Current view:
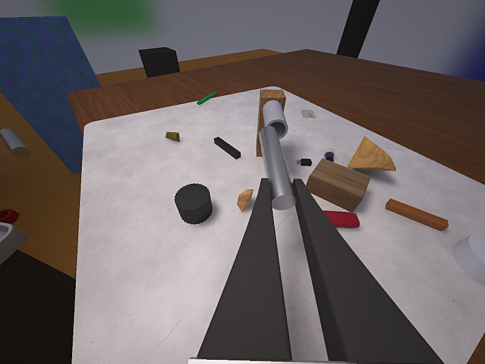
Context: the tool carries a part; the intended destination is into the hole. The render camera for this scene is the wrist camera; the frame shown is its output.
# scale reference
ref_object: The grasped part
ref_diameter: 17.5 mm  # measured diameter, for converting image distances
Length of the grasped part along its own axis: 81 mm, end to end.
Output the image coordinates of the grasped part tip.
(268, 134)
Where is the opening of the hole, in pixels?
(276, 130)
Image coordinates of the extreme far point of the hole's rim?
(277, 137)
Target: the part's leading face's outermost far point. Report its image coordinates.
(269, 141)
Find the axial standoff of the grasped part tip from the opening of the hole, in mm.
10.6 mm
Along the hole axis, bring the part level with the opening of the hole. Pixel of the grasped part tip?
(267, 128)
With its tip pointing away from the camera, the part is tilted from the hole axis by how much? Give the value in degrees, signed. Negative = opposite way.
-4.0
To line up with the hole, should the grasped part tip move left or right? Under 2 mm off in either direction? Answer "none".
Right
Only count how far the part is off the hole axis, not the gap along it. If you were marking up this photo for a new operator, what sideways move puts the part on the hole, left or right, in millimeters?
Right, 8.9 mm
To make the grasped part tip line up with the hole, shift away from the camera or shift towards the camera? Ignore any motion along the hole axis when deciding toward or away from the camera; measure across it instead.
Away
